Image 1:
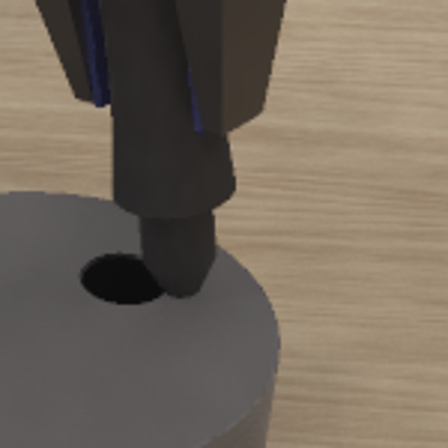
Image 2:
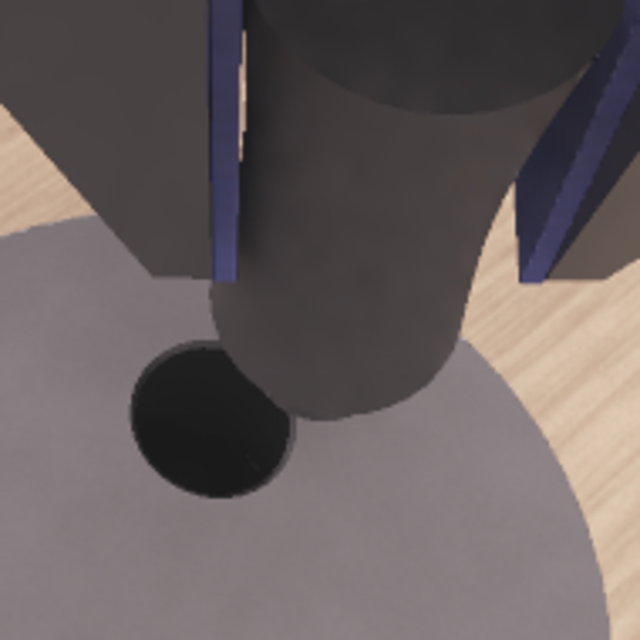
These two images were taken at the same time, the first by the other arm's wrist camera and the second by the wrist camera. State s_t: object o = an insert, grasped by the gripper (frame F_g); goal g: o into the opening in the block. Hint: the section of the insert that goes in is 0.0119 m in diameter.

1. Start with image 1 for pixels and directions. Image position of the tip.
[182, 288]

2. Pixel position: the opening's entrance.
[124, 278]

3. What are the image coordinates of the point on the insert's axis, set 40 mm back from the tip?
[163, 57]

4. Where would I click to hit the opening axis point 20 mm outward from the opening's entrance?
[133, 172]

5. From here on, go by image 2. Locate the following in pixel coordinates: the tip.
[313, 380]

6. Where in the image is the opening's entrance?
[214, 417]

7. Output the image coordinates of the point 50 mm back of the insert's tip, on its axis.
[405, 50]

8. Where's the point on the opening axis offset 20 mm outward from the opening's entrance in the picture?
[271, 316]

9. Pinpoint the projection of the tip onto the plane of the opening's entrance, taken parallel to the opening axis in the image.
[312, 383]

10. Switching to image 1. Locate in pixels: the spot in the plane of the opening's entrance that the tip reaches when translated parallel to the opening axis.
[181, 291]

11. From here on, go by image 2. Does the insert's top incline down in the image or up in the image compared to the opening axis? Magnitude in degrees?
down, 3 deg

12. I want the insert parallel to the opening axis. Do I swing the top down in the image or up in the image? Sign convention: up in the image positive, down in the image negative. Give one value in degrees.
3

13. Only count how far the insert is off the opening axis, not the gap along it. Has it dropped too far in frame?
No

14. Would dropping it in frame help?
Yes

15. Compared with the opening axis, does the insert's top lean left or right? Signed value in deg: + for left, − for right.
10

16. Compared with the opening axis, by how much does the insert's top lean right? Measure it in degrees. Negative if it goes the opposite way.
-10
